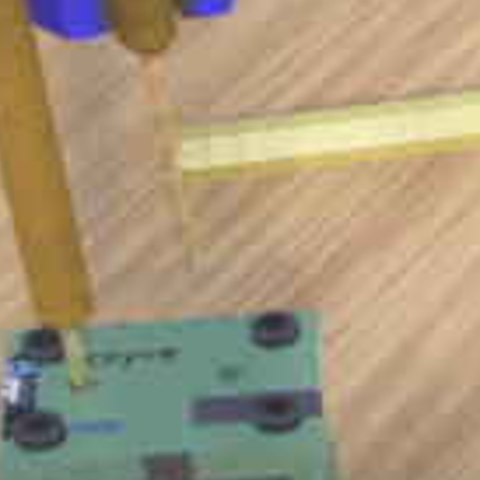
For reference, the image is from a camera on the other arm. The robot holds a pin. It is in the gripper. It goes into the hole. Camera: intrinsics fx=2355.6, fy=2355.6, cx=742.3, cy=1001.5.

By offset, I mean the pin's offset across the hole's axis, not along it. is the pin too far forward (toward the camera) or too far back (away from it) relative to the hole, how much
too far back, 4.3 mm

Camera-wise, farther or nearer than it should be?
Farther

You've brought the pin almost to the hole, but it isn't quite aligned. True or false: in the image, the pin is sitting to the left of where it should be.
True

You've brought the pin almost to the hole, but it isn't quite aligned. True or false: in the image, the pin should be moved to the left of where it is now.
False

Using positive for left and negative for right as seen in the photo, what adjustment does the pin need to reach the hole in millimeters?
-2.4 mm
